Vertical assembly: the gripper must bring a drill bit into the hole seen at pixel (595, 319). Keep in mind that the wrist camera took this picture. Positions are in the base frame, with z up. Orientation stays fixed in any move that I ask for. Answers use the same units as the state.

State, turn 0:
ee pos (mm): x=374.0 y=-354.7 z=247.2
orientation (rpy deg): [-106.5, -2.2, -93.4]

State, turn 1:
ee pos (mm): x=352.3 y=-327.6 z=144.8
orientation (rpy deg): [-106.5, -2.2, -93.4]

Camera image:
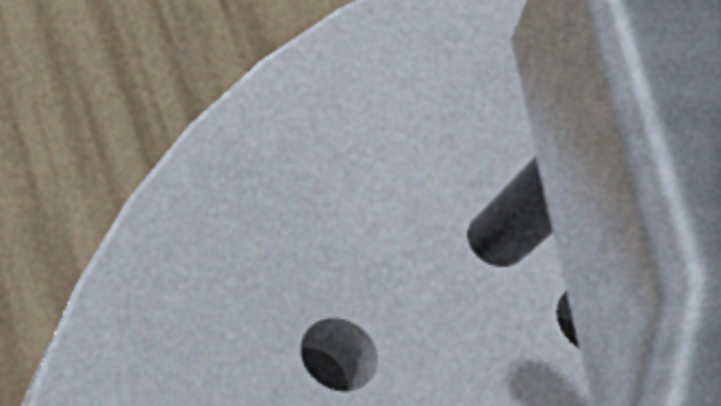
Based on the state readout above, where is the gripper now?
x=352.3 y=-327.6 z=144.8
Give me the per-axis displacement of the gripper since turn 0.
x=-21.7 y=27.1 z=-102.4
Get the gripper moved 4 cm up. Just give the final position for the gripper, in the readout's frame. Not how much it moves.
x=352.3 y=-327.6 z=184.8
